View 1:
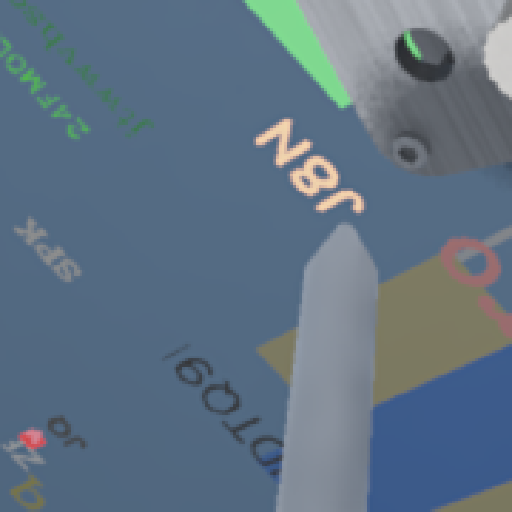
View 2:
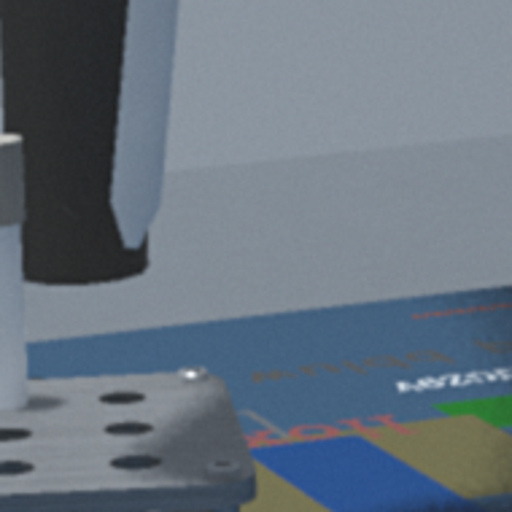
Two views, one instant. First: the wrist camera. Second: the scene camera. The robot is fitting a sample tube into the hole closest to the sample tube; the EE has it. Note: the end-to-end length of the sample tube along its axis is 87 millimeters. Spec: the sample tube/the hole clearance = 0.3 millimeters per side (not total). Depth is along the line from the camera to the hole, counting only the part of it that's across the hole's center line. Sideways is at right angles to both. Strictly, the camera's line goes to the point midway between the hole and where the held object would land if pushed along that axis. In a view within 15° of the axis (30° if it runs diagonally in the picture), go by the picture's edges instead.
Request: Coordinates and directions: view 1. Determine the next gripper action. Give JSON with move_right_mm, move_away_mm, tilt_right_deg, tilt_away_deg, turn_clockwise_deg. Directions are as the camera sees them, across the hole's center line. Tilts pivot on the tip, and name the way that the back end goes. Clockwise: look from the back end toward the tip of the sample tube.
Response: {"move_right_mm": -2.4, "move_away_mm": 1.6, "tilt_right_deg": -17, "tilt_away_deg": 8, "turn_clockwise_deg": 0}
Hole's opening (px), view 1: (424, 55)
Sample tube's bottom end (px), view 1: (345, 230)
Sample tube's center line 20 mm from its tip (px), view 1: (333, 368)
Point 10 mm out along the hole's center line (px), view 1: (399, 98)
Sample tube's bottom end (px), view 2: (131, 247)
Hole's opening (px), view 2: (135, 462)
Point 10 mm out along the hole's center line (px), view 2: (133, 403)
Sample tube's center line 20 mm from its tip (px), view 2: (142, 125)
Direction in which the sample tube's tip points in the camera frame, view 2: [-0.09, 1.00, -0.02]
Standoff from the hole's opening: 35.5 mm
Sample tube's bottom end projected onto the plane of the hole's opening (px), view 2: (139, 457)
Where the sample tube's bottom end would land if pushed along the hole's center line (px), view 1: (444, 56)

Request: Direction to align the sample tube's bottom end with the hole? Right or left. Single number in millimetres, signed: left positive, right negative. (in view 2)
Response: 0.7

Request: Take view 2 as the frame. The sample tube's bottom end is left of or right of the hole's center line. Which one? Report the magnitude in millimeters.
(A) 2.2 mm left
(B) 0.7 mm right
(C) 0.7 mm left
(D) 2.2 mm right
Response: B
